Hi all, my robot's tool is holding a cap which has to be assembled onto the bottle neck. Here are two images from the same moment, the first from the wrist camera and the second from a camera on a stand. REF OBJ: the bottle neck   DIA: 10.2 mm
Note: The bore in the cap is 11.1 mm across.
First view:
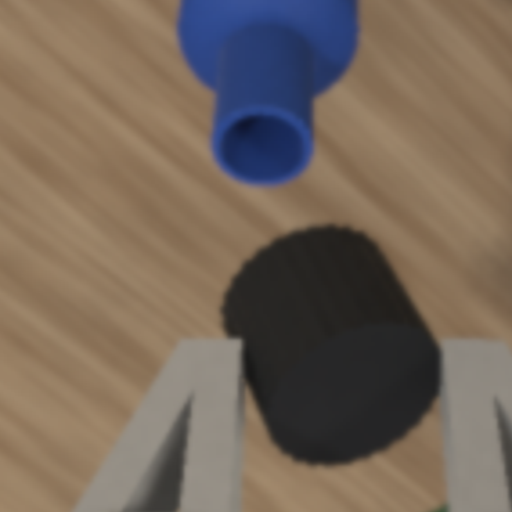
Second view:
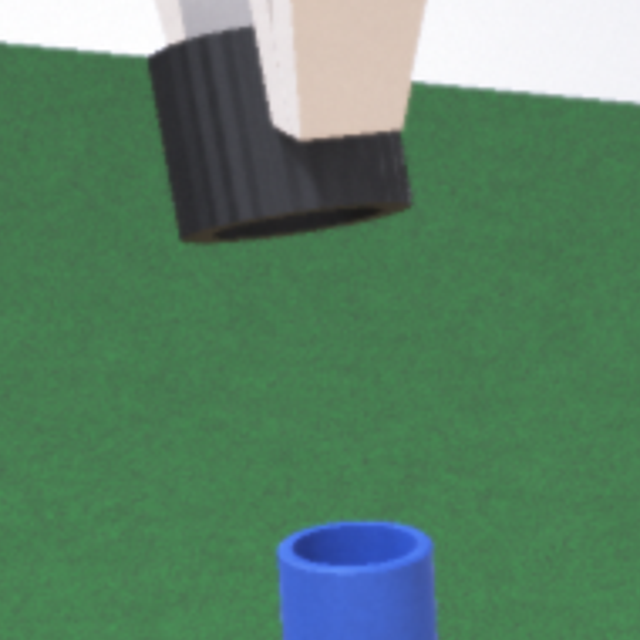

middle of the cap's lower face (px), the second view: (297, 223)
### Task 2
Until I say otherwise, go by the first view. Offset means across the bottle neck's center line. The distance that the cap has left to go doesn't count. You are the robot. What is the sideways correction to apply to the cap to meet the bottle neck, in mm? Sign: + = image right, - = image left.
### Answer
-4 mm
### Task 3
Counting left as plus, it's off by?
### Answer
-4 mm
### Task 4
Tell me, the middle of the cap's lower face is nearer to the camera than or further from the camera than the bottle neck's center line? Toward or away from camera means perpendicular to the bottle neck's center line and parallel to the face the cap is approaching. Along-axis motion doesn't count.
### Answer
nearer
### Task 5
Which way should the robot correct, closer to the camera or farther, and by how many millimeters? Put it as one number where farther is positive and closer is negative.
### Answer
+1 mm
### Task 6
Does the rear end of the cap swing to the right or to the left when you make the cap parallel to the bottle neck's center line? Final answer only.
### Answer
left
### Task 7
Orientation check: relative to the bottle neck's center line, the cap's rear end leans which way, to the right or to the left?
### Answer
right
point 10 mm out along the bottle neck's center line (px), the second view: (347, 401)
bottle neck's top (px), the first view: (262, 148)
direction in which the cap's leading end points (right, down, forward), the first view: [-0.31, -0.46, 0.83]
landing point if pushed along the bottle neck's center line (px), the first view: (306, 138)
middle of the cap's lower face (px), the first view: (305, 294)
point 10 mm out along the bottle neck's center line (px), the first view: (258, 217)
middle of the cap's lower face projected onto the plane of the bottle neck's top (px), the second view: (316, 528)
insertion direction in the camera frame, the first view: [0.05, -0.50, 0.87]
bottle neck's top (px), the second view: (355, 545)
